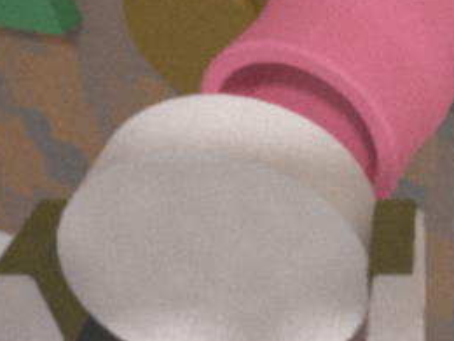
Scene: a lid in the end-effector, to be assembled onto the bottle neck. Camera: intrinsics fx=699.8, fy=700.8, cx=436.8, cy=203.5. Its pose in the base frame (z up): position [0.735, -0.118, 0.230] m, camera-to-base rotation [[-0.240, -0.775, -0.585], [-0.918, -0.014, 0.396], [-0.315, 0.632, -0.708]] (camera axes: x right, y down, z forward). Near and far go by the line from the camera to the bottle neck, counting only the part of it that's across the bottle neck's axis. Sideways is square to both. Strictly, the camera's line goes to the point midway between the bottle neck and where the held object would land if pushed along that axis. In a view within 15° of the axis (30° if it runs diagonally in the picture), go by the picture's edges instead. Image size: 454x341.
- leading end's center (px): x=240, y=214
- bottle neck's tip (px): x=295, y=141
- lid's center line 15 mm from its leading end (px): x=224, y=262
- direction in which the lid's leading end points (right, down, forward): [0.00, -0.63, 0.78]
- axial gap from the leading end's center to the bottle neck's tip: 28.3 mm
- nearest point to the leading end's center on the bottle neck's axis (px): x=235, y=215
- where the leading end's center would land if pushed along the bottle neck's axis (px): x=299, y=140
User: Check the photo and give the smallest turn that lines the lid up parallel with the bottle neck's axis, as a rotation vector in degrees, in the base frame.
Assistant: [-18, 2, 0]
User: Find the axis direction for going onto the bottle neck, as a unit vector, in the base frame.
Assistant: [0.00, 0.00, -1.00]
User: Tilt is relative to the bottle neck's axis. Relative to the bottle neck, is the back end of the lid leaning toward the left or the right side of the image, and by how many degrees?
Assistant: Toward the right side, 13 degrees
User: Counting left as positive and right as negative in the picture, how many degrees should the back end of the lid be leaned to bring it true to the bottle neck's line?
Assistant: 13°
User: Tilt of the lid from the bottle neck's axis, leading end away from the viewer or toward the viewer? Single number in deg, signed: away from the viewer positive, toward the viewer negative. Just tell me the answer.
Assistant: 14
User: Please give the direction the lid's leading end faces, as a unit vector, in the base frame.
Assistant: [0.03, 0.32, -0.95]
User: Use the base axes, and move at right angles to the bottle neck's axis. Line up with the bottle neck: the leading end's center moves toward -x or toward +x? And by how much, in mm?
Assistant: -x, 0.1 mm
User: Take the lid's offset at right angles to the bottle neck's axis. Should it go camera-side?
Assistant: No.
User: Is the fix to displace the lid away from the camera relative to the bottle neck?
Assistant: Yes
